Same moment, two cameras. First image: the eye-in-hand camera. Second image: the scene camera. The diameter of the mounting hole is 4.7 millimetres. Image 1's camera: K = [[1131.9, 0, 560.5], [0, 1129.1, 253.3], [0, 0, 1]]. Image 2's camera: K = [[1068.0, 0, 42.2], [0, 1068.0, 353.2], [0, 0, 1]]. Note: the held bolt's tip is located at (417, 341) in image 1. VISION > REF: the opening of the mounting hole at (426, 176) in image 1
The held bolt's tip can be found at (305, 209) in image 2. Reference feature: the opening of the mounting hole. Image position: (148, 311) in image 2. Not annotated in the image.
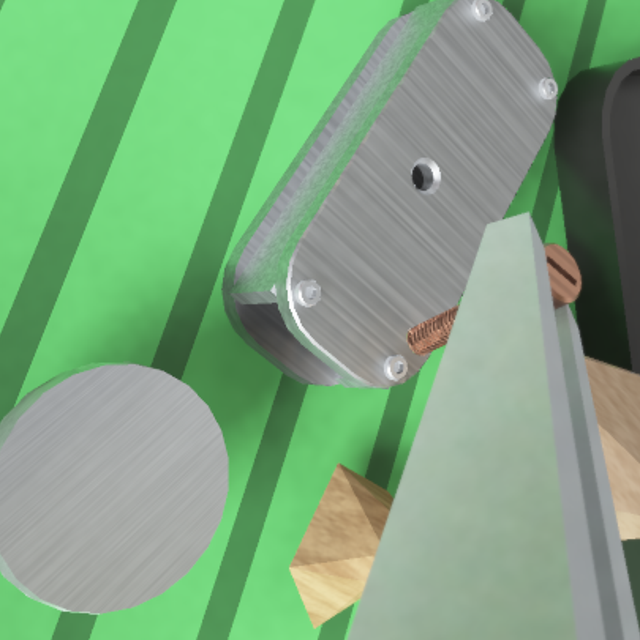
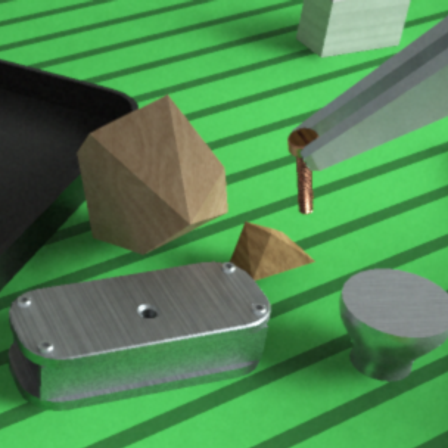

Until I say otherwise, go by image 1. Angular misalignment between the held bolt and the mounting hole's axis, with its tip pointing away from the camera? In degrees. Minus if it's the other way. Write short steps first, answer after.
If it were straight, the held bolt would be seen about 39° from end-on
It's seen about 46° from end-on
Its back end leans 46 - 39 = 7° away from the camera, so its tip points toward the camera
Answer: -7

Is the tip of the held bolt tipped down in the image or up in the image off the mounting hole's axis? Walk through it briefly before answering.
Tip at (417, 341)
20 mm back along its center line: (527, 288)
If it were straight, that would be at (525, 340)
The difference has a component of 50.9 px up in the image
At about 8.39 px/mm, that's 50.9 / 8.39 = 6.1 mm
Its back end leans asin(6.1 / 20) = 18° that way, so its tip points down in the image
Answer: down

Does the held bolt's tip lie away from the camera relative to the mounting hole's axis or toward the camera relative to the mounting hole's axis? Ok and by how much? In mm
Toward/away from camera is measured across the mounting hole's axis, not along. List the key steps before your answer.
Image 1: tip at (417, 341), mounting hole at (426, 176)
Image 2: tip at (305, 209), mounting hole at (148, 311)
Let g be the gap along the axis, d the offset away from image 1's camera, and s the offset downward in image 1
s ≈ 24.1 mm
In image 1 it looks -4.8 mm out along the axis: 0.65 g + 0.76 d - 0.07 s = -4.8
In image 2 it looks 37.9 mm across the axis (right is positive): -0.93 d + 0.37 s = 37.9
Solving: g = 31.6 mm, d = -31.2 mm
Answer: toward, 31.2 mm
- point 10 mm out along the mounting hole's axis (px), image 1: (465, 169)
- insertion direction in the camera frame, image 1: [-0.72, 0.06, 0.69]
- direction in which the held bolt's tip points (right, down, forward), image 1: [-0.73, 0.37, 0.58]
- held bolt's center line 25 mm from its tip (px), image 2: (303, 139)
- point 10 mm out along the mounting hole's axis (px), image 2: (152, 282)
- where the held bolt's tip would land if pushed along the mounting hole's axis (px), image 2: (284, 303)
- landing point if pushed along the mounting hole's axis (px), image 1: (281, 343)

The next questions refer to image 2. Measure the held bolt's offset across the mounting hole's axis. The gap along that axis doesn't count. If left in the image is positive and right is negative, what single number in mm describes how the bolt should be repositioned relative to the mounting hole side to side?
+37.0 mm
